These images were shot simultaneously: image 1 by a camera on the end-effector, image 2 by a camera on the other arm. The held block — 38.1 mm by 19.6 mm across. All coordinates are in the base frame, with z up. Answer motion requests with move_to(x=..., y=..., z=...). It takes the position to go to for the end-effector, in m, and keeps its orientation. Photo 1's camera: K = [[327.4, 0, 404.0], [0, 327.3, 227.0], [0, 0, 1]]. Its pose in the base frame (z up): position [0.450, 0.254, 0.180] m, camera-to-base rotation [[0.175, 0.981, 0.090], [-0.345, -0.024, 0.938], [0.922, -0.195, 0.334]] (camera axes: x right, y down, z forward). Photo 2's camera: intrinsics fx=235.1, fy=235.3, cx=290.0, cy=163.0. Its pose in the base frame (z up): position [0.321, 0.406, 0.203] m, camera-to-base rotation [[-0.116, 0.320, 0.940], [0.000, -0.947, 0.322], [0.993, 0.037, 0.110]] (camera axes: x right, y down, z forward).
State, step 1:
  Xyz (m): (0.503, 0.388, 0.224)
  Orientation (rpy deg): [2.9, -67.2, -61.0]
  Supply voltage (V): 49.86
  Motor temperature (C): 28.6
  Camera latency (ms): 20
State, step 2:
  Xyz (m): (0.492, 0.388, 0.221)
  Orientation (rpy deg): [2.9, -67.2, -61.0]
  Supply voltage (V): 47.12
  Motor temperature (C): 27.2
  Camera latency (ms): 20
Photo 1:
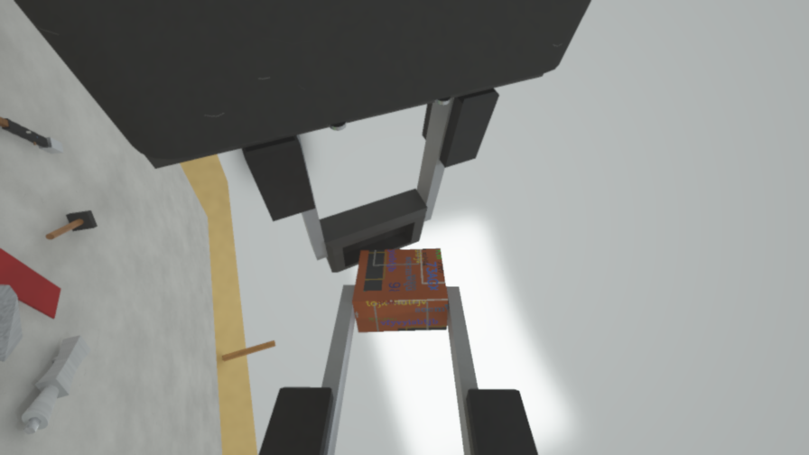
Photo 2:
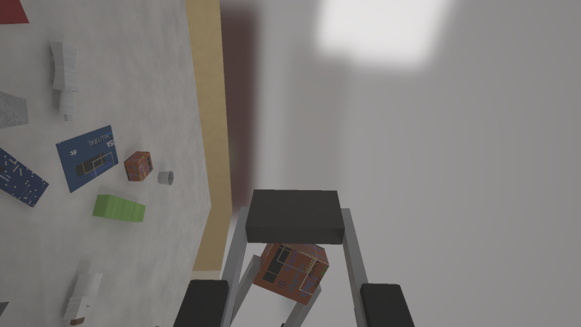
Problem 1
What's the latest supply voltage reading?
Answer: 47.12 V
